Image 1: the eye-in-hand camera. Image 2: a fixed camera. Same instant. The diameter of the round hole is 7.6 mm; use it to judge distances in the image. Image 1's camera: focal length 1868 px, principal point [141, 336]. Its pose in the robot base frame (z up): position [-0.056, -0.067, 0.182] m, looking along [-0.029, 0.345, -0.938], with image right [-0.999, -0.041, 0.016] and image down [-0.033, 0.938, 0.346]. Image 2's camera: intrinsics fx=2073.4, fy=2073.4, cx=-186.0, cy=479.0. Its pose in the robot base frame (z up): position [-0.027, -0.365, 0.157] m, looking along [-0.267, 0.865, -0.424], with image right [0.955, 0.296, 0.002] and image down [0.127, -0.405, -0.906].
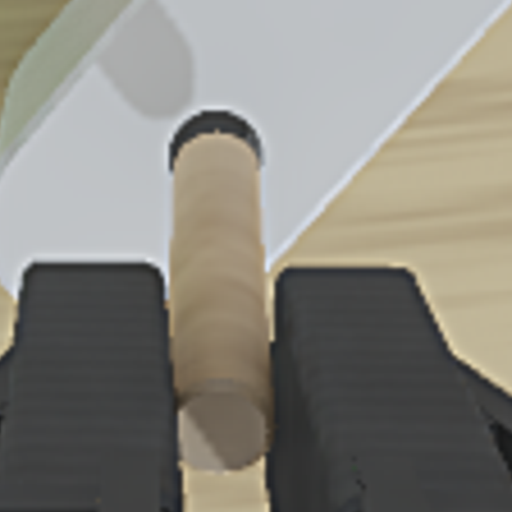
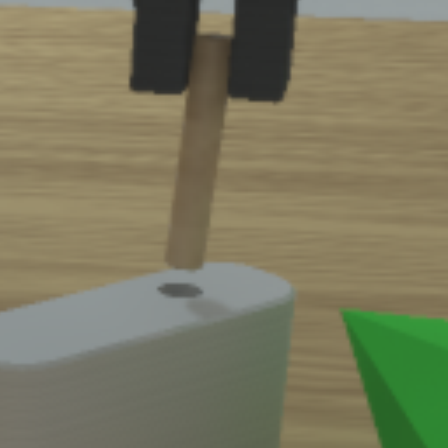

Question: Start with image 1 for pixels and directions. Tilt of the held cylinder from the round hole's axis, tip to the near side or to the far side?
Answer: near side
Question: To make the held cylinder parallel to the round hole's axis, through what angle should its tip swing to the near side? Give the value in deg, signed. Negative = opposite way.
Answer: -8
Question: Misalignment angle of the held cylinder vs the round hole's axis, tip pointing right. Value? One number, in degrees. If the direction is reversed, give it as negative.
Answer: 4
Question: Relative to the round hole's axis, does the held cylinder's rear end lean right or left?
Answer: left
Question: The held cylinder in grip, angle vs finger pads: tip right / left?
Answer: right
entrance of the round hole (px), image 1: [215, 156]
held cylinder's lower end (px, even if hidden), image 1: [216, 170]
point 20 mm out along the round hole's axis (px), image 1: [230, 230]
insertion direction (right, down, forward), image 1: [-0.02, -0.35, 0.94]
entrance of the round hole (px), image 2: [180, 290]
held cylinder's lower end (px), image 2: [183, 266]
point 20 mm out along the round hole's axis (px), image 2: [189, 176]
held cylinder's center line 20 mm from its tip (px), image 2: [199, 148]
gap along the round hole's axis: 4 mm
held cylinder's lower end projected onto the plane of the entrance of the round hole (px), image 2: [181, 290]
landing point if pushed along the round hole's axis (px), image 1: [213, 156]
